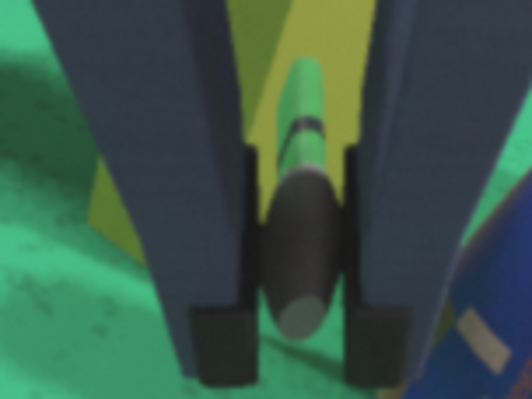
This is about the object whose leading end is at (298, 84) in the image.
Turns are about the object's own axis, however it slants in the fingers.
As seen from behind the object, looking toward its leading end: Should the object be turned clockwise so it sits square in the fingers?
no
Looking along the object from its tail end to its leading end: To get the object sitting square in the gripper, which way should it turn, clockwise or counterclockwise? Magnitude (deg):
15° counterclockwise
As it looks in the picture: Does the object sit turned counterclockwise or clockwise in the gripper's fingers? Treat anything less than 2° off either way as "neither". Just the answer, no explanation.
clockwise
